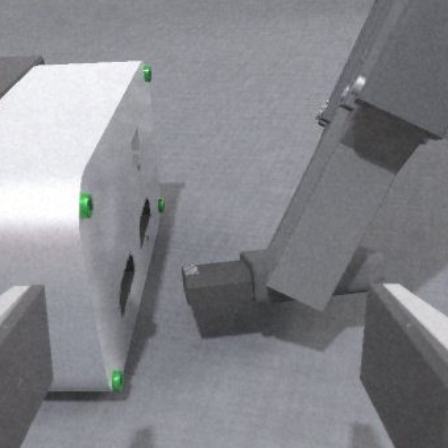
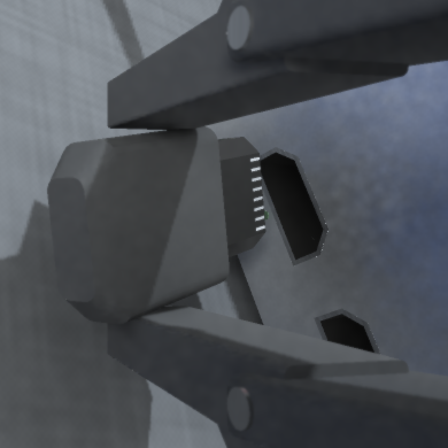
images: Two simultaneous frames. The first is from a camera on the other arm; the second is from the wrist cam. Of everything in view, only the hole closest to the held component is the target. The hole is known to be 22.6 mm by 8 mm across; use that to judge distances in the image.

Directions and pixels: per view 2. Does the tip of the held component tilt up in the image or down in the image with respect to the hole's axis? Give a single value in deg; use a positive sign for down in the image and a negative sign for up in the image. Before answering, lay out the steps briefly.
Tip at [245, 192]
50 mm back along its center line: [81, 237]
If it were straight, that would be at [60, 185]
The difference has a component of 50.3 px down in the image
At about 6.61 px/mm, that's 50.3 / 6.61 = 7.6 mm
Its back end leans asin(7.6 / 50) = 9° that way, so its tip points up in the image
Final answer: -9
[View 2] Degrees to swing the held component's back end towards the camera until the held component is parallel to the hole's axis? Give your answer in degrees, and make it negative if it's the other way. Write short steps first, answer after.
Tip at [245, 192]
50 mm back along its center line: [81, 237]
If it were straight, that would be at [60, 185]
The difference has a component of 19.1 px towards the camera
At about 4.67 px/mm, that's 19.1 / 4.67 = 4.1 mm
Its back end leans asin(4.1 / 50) = 5° that way, so its tip points away from the camera
Final answer: -5
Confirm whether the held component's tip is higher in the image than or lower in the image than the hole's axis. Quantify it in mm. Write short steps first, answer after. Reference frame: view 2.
Tip at [245, 192], hole at [292, 202]
Gap along the axis ≈ 16.1 mm
Pushed straight in, it lands at [289, 194]
Its miss has a component of 7.7 px up in the image
Scale that way ≈ 4.8 px/mm
Offset = 7.7 / 4.8 = 1.6 mm
Final answer: higher, 1.6 mm
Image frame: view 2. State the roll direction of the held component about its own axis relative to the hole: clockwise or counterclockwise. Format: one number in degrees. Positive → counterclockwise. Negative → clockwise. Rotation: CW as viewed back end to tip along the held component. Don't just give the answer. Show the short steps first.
Across its tip, its midline runs from [240, 136] to [250, 248]
Matched to the hole, that would run from [220, 143] to [270, 244]
So it's rolled about 23° clockwise
Final answer: -23
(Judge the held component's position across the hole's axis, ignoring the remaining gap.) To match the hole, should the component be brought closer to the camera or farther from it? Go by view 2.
Closer
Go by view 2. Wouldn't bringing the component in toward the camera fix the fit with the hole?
Yes
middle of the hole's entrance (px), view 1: [127, 281]
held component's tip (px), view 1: [184, 284]
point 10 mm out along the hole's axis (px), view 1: [162, 280]
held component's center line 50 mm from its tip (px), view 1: [364, 263]
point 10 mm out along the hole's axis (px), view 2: [265, 201]
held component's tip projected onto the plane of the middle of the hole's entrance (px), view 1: [125, 284]
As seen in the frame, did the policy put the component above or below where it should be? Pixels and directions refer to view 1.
Below
